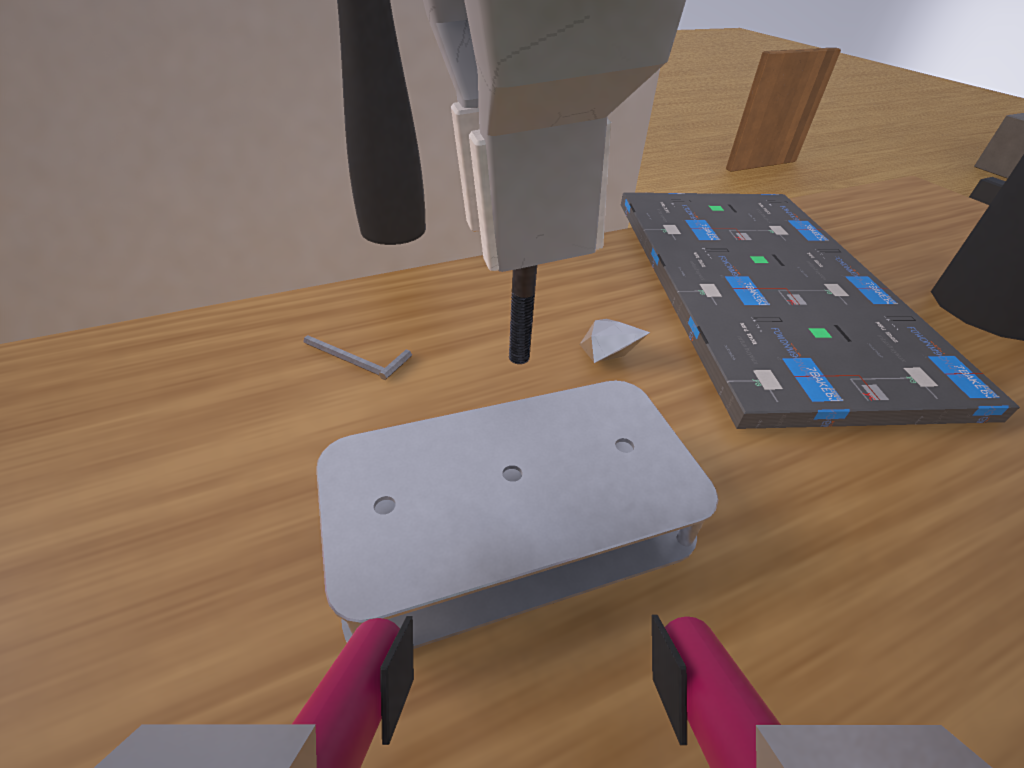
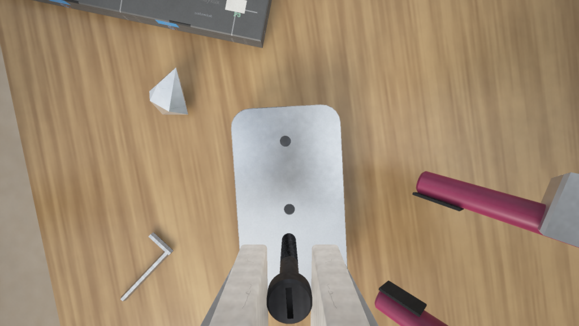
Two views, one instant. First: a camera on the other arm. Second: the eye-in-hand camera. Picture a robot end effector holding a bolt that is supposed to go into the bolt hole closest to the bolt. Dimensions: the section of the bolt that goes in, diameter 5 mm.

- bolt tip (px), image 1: (519, 358)
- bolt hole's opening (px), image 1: (512, 473)
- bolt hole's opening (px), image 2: (289, 209)
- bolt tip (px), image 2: (288, 239)
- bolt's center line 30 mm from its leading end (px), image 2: (289, 291)
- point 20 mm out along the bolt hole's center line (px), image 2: (289, 220)
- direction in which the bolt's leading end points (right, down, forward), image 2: [-0.01, -0.05, 1.00]
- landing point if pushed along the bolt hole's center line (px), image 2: (289, 209)
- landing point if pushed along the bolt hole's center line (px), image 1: (512, 472)
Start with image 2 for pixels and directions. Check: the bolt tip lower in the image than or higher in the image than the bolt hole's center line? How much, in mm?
0.0 mm
